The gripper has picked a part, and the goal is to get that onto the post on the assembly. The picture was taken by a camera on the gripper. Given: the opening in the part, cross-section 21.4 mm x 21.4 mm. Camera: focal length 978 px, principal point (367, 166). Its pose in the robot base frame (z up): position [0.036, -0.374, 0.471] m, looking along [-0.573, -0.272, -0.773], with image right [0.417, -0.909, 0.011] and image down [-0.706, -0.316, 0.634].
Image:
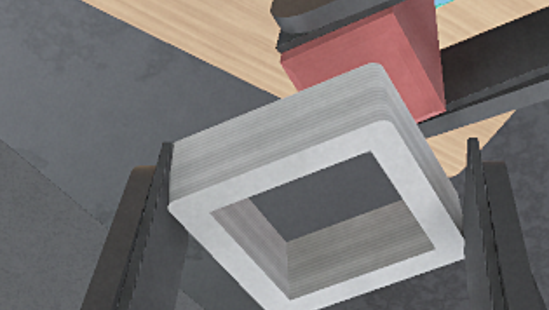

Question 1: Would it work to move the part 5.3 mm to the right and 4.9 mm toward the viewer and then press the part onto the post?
Not yet. Swing the part's tail end 7 deg to the left and 11 deg toward the viewer, pivoting on its leading end. Turn it 2 deg anticlockwise, as seen from its tail end. Then make that move, and slide it straight on.
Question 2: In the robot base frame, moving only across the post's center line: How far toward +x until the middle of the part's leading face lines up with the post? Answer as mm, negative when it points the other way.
+6.5
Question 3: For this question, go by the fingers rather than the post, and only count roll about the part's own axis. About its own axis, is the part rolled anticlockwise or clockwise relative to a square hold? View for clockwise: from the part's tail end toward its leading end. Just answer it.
Anticlockwise
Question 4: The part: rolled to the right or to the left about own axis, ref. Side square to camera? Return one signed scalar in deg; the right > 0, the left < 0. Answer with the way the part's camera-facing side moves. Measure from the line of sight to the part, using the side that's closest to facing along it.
-22
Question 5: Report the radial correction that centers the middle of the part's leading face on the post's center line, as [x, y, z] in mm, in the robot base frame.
[6.5, -3.1, -0.2]
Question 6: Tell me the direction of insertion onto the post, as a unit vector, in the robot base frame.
[-0.05, -0.04, -1.00]
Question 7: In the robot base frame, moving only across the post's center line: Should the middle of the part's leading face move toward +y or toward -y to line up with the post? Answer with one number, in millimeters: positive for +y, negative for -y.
-3.1
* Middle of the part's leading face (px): (321, 172)
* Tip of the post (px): (364, 93)
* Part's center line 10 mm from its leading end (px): (327, 230)
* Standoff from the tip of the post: 12.7 mm
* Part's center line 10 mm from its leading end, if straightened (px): (317, 219)
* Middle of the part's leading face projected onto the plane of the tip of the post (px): (325, 120)
